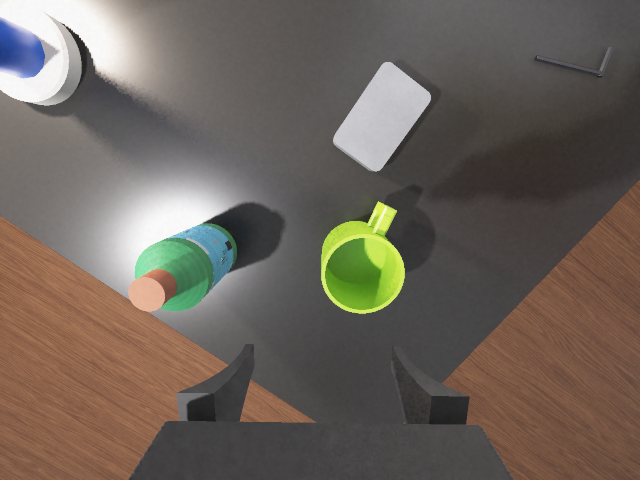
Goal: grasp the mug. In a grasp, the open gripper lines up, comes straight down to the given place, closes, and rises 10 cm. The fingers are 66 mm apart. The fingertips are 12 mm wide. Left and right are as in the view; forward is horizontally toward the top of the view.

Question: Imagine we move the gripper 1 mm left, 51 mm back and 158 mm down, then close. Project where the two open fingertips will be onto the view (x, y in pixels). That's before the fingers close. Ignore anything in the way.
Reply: (289, 310) and (354, 311)

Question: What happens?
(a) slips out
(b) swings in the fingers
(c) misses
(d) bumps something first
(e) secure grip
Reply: d
